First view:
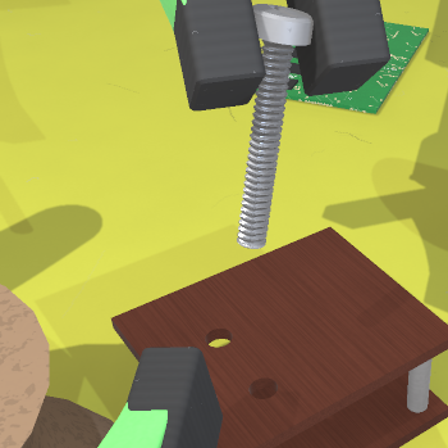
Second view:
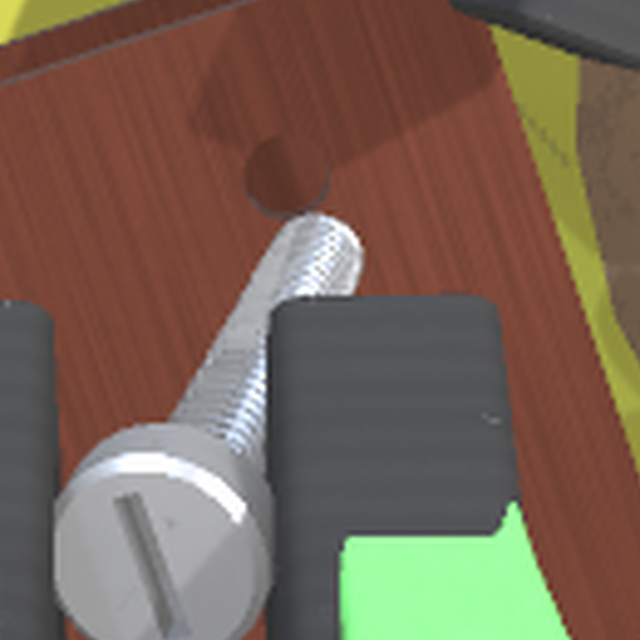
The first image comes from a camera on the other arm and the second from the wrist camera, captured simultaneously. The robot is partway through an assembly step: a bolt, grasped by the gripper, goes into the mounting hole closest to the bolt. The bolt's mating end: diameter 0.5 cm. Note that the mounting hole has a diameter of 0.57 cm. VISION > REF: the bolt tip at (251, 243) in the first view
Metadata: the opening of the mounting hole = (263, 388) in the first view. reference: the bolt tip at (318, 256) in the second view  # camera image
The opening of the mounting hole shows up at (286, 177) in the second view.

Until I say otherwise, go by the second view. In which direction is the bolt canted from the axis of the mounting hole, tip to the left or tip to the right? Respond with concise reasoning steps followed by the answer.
Tip at (318, 256)
30 mm back along its center line: (195, 486)
If it were straight, that would be at (356, 388)
The difference has a component of 159.6 px to the left
At about 23.26 px/mm, that's 159.6 / 23.26 = 6.9 mm
Its tail end leans asin(6.9 / 30) = 13° that way, so its tip points to the right
Final answer: right
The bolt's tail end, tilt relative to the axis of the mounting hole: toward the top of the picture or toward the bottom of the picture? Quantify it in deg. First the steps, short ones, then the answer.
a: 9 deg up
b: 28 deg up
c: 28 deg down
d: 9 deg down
Tip at (318, 256)
30 mm back along its center line: (195, 486)
If it were straight, that would be at (356, 388)
The difference has a component of 105.4 px toward the bottom of the picture
At about 22.77 px/mm, that's 105.4 / 22.77 = 4.6 mm
Its tail end leans asin(4.6 / 30) = 9° that way, so its tip points toward the top of the picture
Final answer: d
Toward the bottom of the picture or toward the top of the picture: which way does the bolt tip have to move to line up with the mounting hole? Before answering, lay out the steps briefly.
Tip at (318, 256), mounting hole at (286, 177)
Gap along the axis ≈ 37.7 mm
Pushed straight in, it lands at (286, 146)
Its miss has a component of 30.8 px toward the top of the picture
Scale that way ≈ 15.28 px/mm
Offset = 30.8 / 15.28 = 2.0 mm
Final answer: down
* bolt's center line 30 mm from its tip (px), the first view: (275, 66)
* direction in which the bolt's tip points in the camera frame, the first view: [-0.21, 0.88, 0.42]
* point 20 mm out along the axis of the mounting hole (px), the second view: (302, 233)
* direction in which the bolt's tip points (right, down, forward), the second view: [0.24, -0.25, 0.94]
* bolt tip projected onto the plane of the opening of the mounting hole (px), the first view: (265, 395)
